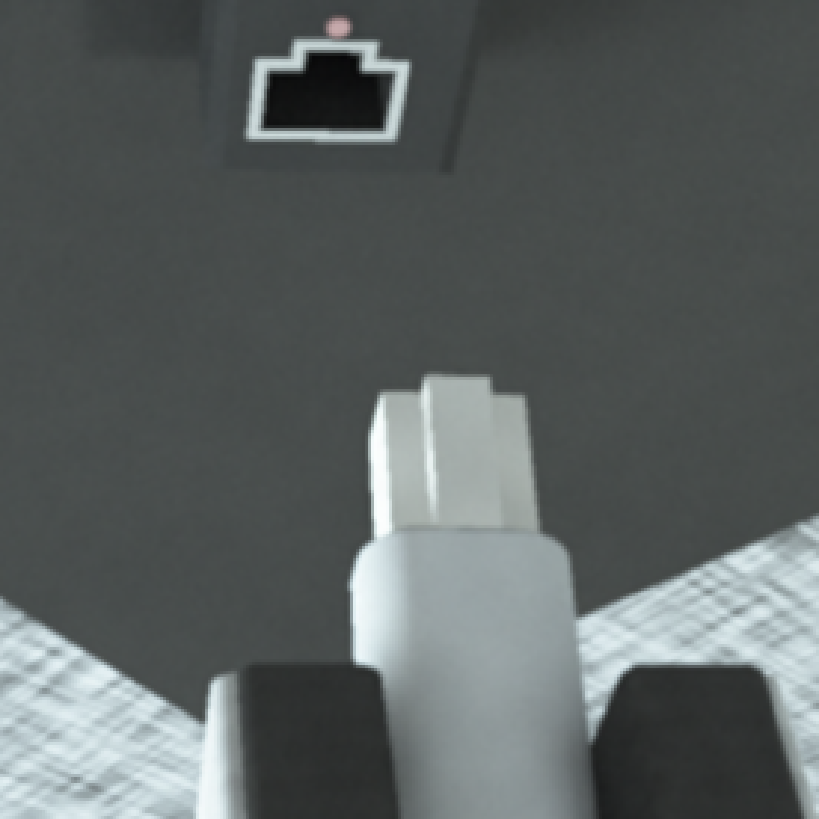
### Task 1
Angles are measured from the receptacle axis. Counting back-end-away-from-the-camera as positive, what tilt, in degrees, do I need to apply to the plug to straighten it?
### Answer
-4 degrees
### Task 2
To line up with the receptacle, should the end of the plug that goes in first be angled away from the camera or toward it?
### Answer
away
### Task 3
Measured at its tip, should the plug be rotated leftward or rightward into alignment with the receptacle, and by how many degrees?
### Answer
Leftward, 2°
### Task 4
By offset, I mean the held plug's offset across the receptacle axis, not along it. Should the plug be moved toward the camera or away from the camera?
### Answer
toward the camera
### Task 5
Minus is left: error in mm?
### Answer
7 mm
